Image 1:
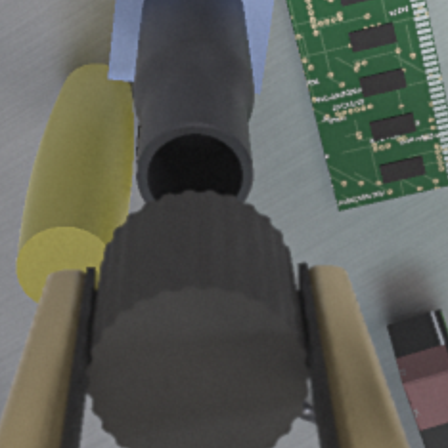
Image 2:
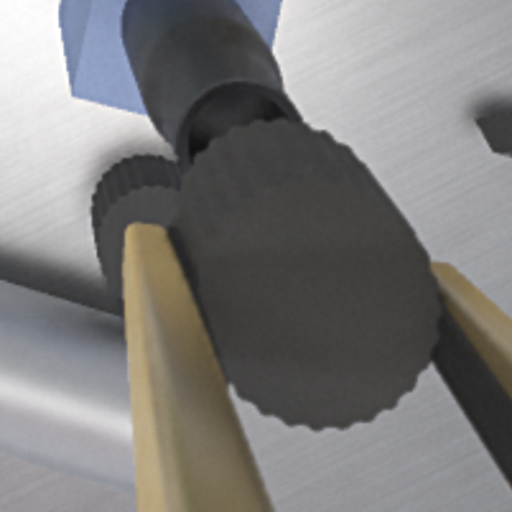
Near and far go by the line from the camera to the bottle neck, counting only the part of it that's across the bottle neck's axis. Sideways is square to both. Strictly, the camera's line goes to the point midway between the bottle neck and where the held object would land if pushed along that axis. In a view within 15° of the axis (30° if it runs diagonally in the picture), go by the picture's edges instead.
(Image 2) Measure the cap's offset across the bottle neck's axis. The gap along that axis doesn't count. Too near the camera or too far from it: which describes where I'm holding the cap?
Too far from it.

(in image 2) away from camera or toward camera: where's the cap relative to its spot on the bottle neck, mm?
away from camera, 1 mm

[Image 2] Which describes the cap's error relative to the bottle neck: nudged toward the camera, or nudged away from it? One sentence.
It's nudged away from the camera.
